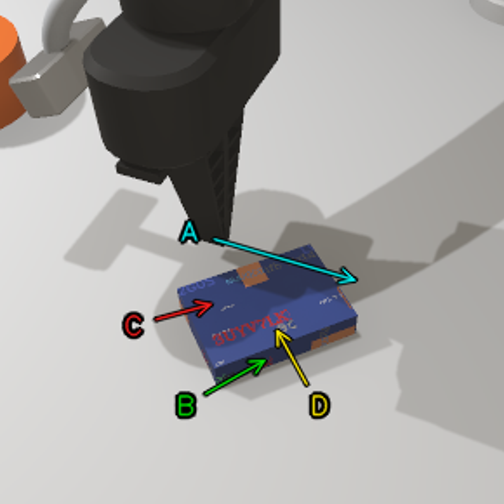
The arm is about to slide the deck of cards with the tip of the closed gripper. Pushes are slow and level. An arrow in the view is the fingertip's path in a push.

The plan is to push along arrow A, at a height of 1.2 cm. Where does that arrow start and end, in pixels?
From (213, 239) to (354, 279)

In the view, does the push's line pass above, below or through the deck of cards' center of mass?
Above it

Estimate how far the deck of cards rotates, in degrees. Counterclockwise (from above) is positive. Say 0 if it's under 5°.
-31
